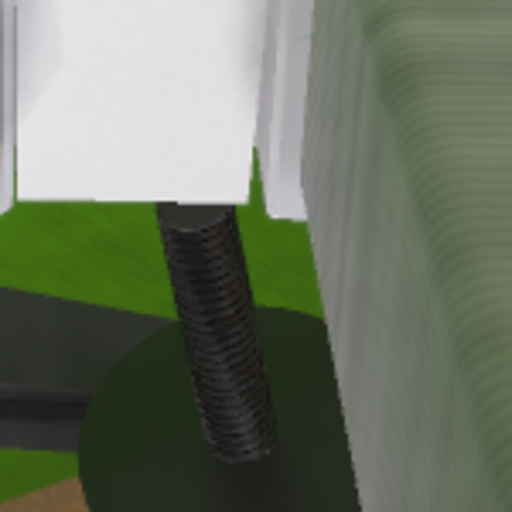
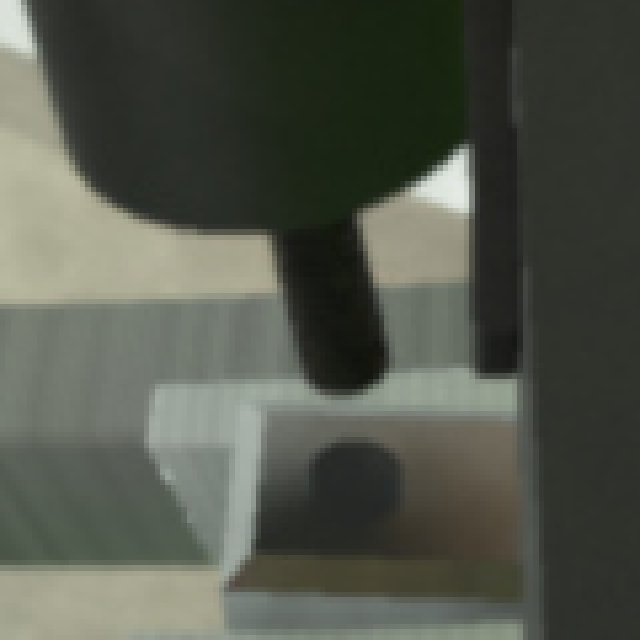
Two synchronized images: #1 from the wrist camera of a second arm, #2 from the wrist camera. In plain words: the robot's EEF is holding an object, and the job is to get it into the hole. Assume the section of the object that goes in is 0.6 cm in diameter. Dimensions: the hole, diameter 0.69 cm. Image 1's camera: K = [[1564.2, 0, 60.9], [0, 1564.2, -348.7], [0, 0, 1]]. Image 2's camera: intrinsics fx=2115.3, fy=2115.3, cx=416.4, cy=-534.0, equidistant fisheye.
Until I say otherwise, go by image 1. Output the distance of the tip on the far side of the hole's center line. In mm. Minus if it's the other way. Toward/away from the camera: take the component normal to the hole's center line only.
0
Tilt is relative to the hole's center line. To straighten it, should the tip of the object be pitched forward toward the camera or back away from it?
The tip should be pitched forward toward the camera.
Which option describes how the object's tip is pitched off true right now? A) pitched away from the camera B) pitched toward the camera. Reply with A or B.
A
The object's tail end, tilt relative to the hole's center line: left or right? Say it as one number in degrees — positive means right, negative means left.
12
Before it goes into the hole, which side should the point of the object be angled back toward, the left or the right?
It should be angled back toward the right.
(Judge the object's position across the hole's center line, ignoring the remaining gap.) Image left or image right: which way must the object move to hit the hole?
Image left
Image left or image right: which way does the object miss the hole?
Image right
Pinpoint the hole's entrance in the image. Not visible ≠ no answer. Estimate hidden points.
(133, 123)
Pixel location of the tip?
(193, 198)
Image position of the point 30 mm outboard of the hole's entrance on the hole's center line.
(121, 379)
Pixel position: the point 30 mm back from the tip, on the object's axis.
(252, 489)
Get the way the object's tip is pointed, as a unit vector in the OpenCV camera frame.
[-0.19, -0.91, -0.37]
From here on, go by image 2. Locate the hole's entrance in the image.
(354, 481)
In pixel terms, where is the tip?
(347, 367)
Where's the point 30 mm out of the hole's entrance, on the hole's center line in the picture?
(344, 221)
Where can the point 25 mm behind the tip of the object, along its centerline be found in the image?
(276, 73)
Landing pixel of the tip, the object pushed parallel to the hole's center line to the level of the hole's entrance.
(350, 423)
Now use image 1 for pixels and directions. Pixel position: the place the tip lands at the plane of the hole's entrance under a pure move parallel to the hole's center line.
(198, 130)
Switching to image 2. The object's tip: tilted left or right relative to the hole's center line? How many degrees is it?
Right, 8°
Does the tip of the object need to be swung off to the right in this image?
No.
